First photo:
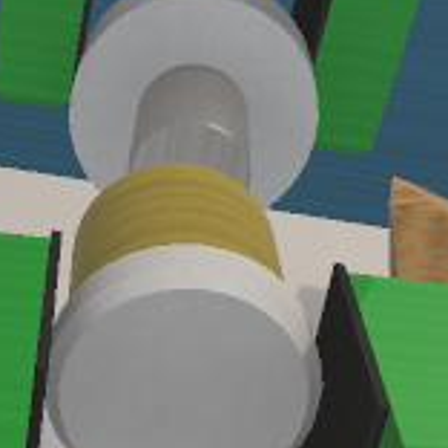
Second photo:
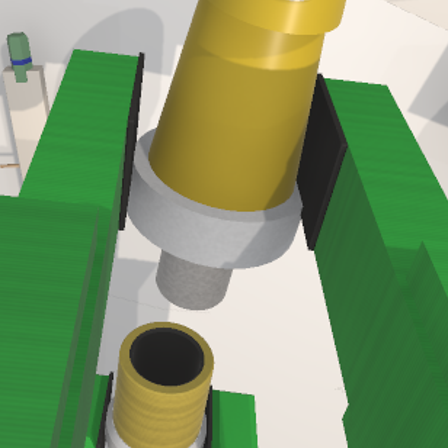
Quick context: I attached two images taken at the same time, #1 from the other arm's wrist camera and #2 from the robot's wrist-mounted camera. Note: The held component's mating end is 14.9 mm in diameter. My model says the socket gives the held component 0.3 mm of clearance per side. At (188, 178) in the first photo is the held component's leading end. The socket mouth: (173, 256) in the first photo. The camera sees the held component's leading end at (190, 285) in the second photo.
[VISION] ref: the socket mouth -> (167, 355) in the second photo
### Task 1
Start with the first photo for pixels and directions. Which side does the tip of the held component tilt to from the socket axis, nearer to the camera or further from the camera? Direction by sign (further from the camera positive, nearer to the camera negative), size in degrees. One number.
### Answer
0
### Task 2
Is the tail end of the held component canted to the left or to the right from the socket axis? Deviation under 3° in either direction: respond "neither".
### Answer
right
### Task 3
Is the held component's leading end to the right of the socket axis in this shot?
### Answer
yes
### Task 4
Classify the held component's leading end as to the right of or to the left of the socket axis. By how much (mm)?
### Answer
right, 2.4 mm
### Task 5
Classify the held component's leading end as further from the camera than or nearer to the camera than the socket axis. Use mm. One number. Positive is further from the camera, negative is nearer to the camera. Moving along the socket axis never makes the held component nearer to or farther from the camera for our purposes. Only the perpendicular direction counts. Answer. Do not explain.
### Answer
0.5
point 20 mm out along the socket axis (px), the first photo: (168, 181)
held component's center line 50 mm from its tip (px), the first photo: (196, 46)
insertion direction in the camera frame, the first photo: [-0.05, 0.53, -0.84]
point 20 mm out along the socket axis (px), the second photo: (178, 287)
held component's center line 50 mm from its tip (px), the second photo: (248, 65)
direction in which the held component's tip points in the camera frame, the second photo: [-0.18, 0.85, 0.50]
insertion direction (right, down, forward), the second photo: [-0.12, 0.87, 0.49]
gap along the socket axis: 21.2 mm
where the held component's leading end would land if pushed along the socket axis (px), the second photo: (178, 357)
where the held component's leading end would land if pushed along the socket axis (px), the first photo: (196, 258)
